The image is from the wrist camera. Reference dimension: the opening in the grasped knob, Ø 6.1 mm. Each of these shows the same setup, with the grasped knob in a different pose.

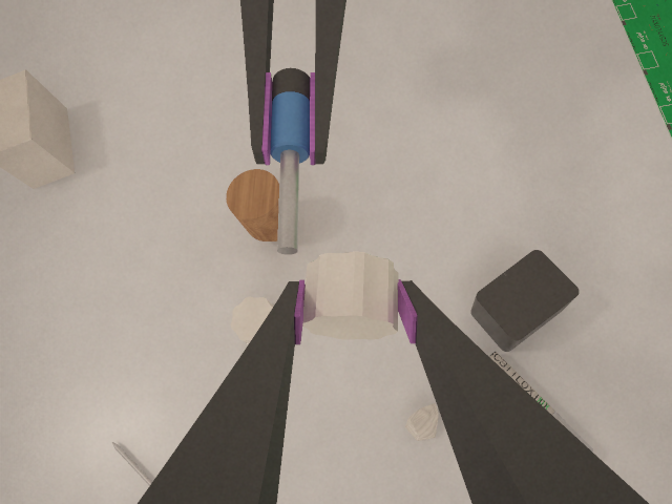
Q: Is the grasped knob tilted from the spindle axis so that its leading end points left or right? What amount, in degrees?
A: Right, 4 degrees
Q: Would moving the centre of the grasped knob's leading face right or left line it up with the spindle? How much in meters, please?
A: Left, 0.019 m
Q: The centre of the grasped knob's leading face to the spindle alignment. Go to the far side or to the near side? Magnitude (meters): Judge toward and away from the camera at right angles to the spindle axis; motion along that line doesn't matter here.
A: Near side, 0.012 m
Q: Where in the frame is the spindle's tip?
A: [287, 250]
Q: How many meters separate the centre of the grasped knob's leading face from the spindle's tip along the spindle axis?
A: 0.001 m

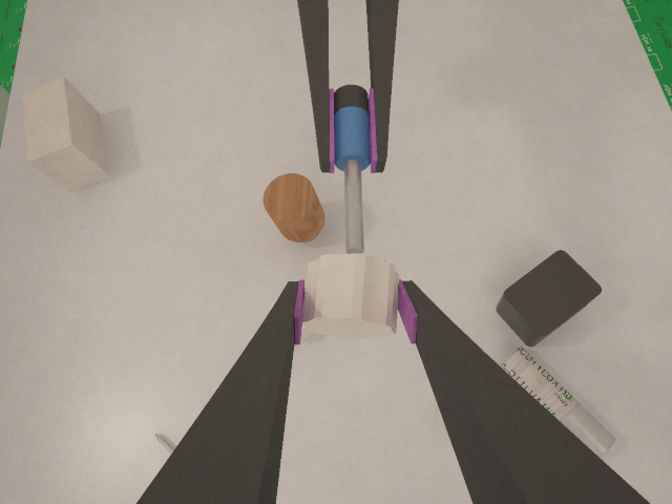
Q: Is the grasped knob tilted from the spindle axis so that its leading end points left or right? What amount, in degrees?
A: Right, 6 degrees
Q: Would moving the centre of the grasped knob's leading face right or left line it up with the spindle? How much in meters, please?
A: Right, 0.001 m
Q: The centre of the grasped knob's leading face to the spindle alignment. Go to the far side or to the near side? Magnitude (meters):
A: Far side, 0.002 m
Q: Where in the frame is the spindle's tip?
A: [355, 251]
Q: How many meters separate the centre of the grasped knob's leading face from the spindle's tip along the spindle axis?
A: 0.007 m

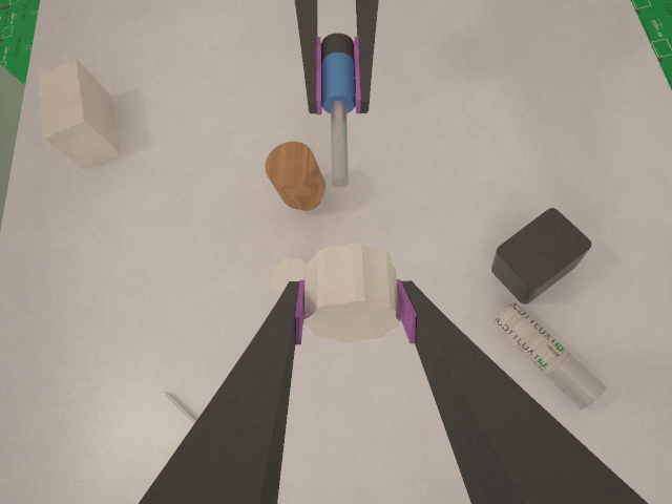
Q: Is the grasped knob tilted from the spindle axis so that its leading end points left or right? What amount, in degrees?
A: Left, 1 degree
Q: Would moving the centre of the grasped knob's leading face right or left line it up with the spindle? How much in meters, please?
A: Left, 0.003 m
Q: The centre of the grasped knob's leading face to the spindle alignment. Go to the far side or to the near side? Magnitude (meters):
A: Far side, 0.003 m
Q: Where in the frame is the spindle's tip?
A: [340, 182]
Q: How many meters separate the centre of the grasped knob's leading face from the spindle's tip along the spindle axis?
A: 0.032 m

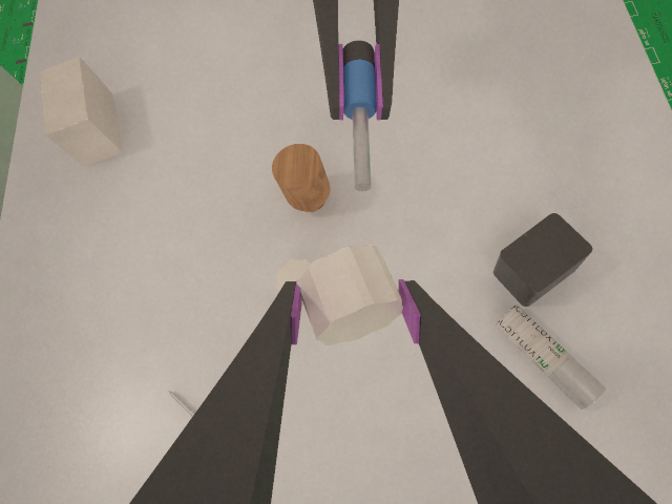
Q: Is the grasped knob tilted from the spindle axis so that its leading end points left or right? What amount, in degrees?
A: Left, 20 degrees
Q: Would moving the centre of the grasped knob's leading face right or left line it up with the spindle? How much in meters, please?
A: Right, 0.008 m
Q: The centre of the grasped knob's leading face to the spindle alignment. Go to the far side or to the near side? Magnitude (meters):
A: Far side, 0.008 m
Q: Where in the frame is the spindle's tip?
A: [362, 187]
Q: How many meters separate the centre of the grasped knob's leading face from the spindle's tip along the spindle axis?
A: 0.033 m

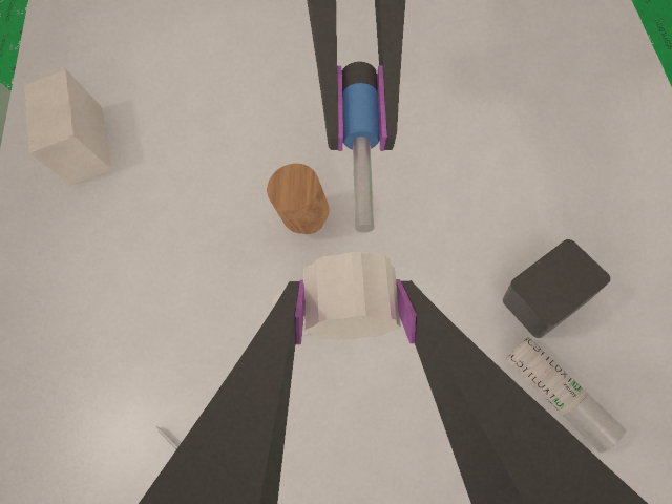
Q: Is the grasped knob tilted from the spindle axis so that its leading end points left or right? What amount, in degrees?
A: Left, 2 degrees
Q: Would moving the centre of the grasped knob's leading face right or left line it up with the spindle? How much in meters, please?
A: Right, 0.005 m
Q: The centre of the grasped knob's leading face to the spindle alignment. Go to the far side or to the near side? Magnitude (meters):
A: Near side, 0.004 m
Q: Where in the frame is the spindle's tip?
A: [364, 228]
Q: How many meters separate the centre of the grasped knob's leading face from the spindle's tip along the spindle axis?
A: 0.012 m

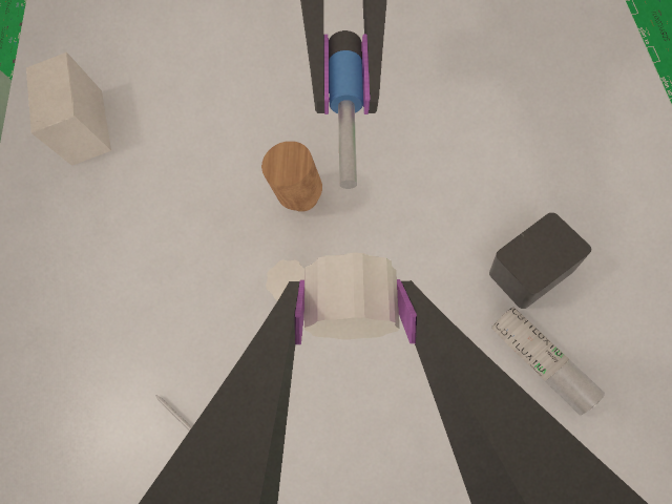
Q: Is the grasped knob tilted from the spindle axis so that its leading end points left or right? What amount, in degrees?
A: 0 degrees
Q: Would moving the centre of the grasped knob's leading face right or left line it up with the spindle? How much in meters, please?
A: 0.000 m
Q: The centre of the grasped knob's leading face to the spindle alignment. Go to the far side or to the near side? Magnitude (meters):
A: 0.000 m
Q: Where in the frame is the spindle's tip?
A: [348, 184]
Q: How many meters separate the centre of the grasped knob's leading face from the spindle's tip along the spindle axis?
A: 0.029 m

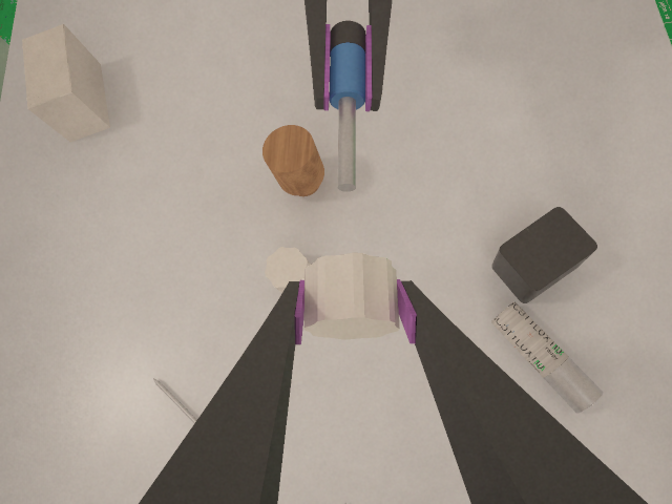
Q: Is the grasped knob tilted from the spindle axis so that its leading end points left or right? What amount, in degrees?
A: Left, 2 degrees
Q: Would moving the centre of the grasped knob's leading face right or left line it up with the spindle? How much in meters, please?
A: Left, 0.001 m
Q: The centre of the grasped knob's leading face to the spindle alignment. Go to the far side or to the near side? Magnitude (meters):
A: Near side, 0.004 m
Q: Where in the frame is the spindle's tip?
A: [346, 187]
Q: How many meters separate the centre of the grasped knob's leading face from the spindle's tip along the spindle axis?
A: 0.026 m

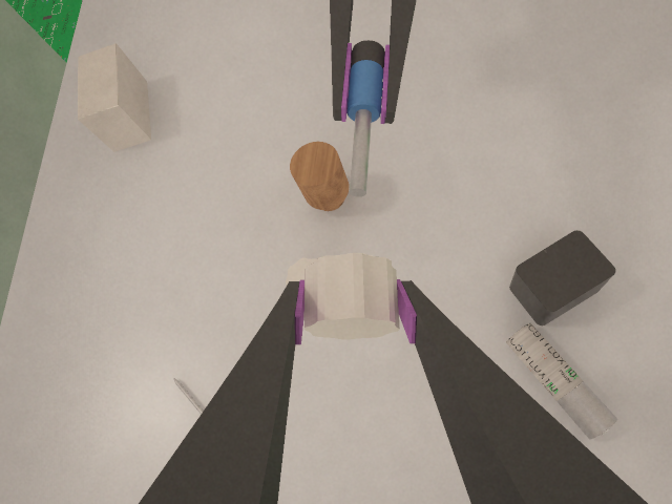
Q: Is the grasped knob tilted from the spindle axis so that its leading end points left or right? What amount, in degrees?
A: Left, 5 degrees
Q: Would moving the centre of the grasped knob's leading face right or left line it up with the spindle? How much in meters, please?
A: 0.000 m
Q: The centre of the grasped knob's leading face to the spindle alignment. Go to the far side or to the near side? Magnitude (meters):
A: Far side, 0.004 m
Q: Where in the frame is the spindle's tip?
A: [357, 192]
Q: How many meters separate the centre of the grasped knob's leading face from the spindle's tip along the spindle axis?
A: 0.029 m
